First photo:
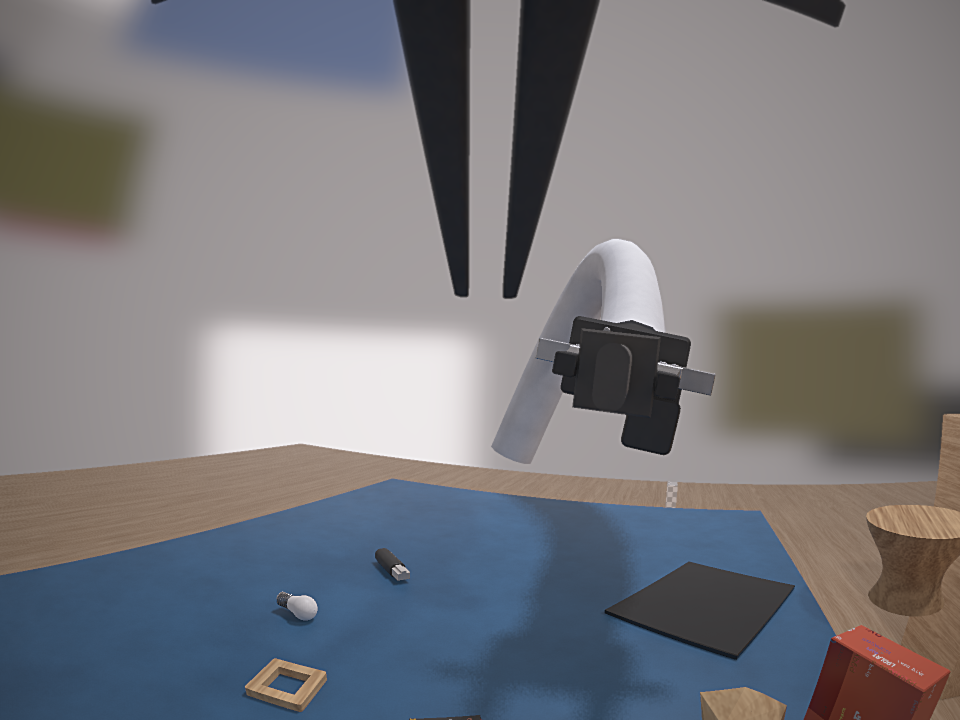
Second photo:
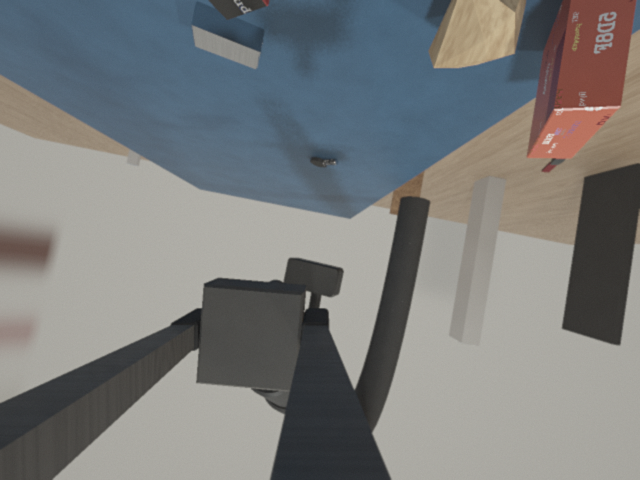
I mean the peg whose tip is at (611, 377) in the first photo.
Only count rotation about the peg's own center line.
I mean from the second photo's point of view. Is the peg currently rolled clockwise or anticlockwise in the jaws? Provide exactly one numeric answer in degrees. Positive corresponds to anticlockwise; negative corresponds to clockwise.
-5
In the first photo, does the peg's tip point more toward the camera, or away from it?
Toward
